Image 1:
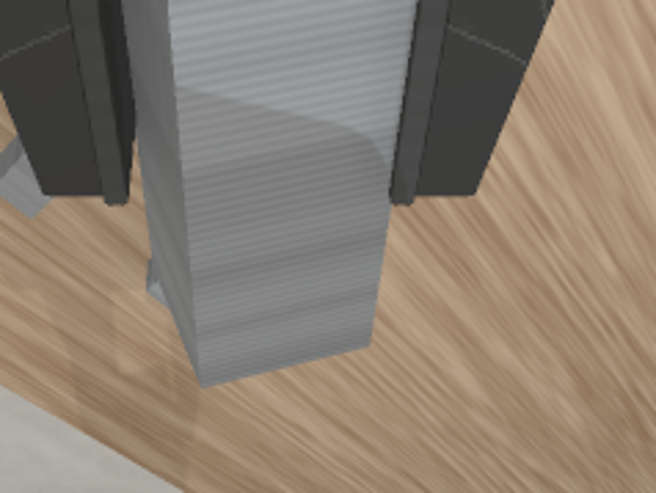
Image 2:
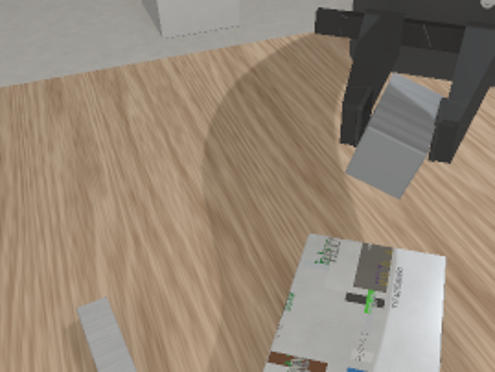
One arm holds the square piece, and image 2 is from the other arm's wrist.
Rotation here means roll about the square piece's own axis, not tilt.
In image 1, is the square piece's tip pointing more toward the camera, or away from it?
away

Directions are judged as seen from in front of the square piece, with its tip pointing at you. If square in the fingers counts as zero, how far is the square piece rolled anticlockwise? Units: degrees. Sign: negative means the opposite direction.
-18
